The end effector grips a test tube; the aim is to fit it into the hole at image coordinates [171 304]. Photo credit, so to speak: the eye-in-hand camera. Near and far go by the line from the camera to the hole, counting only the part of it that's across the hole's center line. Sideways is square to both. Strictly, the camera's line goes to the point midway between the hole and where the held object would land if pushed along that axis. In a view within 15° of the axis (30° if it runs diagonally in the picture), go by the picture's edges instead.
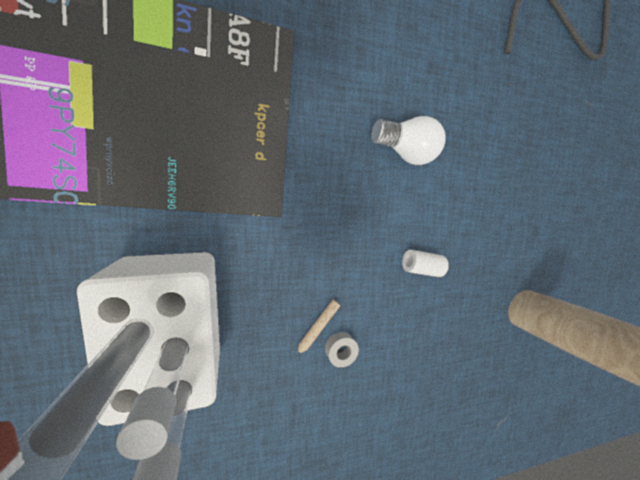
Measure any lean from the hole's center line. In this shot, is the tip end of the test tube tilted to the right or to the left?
It's tilted to the right.
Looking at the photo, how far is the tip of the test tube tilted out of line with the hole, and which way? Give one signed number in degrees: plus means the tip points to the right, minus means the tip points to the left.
2°
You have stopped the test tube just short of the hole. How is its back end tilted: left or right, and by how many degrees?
Left, 2°
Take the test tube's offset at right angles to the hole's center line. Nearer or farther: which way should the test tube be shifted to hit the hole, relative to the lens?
Nearer
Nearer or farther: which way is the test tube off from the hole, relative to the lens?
Farther
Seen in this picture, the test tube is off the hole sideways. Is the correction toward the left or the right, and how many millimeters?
Toward the right, 4.7 mm
